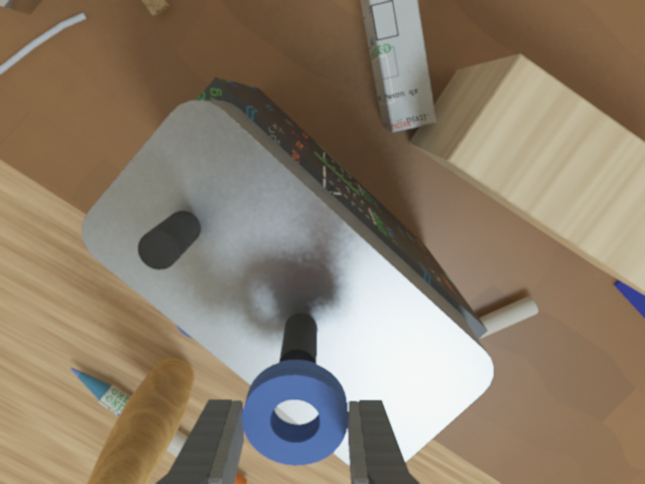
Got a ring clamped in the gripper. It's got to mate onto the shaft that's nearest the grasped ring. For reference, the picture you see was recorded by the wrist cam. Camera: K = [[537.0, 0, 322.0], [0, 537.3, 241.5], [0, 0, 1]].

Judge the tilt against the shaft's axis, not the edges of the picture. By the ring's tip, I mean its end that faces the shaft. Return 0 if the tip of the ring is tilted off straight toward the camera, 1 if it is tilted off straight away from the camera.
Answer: 0

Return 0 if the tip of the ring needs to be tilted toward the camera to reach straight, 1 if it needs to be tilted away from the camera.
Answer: 1

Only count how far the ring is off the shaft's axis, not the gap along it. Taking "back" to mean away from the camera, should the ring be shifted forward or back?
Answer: forward

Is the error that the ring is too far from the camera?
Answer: Yes

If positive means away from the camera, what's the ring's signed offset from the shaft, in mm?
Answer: +6.3 mm
